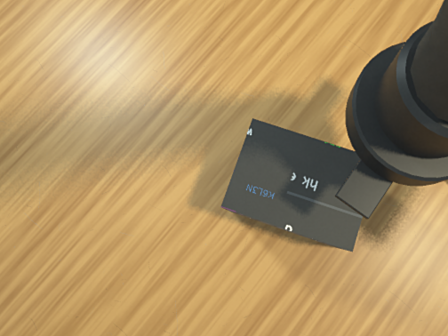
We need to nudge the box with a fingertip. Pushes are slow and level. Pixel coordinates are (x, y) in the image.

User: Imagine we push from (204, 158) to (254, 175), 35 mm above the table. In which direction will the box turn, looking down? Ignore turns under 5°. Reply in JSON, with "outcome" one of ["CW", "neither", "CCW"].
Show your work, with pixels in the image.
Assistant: In the image, it goes mostly right.
The center of mass is at (298, 188).
The push's line passes through the center of mass.
Pushing right, through the center of mass, slides it with almost no turn.
Answer: {"outcome": "neither"}
